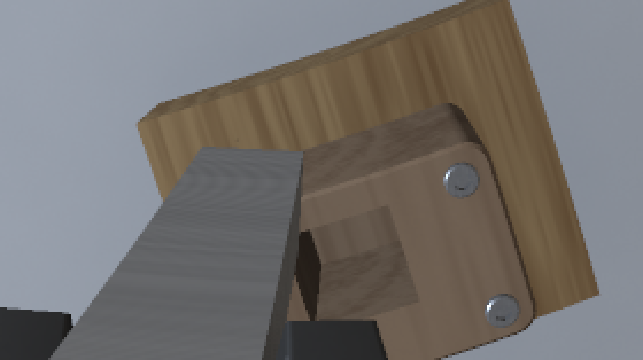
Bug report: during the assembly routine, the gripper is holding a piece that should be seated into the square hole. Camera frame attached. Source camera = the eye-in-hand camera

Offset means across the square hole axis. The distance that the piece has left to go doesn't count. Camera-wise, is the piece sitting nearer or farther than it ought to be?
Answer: nearer

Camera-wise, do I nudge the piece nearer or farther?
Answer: farther

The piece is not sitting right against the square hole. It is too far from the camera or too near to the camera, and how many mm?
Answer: Too near to the camera, by 11 mm.

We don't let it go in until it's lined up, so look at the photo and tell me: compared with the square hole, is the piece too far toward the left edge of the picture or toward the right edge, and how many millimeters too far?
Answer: Toward the left edge, 17 mm

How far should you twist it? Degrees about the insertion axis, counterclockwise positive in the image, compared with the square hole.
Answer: +21
